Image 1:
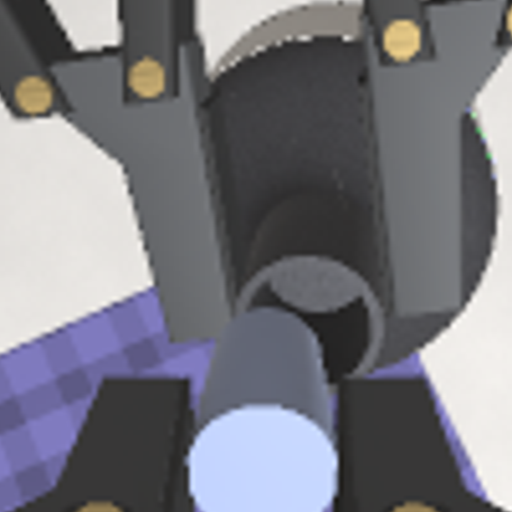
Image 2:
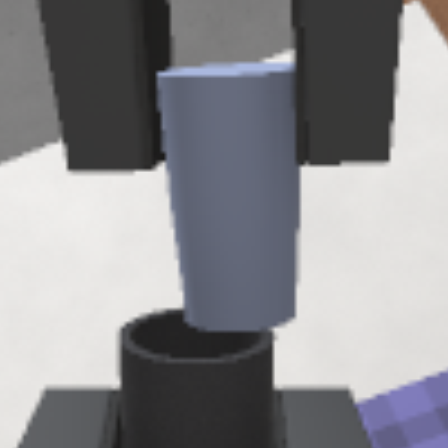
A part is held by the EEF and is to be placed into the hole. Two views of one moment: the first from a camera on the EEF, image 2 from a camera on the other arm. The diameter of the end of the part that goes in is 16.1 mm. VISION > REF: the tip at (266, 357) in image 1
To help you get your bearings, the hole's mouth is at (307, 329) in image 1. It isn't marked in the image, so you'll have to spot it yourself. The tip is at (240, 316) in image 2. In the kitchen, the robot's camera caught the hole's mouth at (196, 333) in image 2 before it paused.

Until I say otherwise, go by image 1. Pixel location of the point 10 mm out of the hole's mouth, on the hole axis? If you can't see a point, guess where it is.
(302, 358)
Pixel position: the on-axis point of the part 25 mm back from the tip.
(263, 451)
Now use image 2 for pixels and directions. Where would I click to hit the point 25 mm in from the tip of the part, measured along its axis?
(230, 113)
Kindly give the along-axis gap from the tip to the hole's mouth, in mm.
1.4 mm
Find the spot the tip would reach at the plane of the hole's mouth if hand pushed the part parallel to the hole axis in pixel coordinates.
(240, 326)
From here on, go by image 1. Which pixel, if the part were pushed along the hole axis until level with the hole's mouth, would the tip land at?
(267, 353)
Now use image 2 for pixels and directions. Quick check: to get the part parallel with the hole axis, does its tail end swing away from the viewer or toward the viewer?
Toward
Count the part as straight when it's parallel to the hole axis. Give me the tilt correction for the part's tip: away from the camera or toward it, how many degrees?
Away from the camera, 4.2°
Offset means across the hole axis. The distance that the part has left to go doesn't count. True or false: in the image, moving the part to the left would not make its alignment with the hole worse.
True
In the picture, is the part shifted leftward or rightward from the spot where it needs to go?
It's shifted rightward.
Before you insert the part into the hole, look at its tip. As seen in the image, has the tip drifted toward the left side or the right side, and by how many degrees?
The right side, 3.2 degrees
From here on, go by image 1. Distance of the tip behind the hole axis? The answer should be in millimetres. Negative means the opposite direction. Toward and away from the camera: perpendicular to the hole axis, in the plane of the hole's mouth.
+4.3
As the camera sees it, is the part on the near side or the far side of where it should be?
the far side
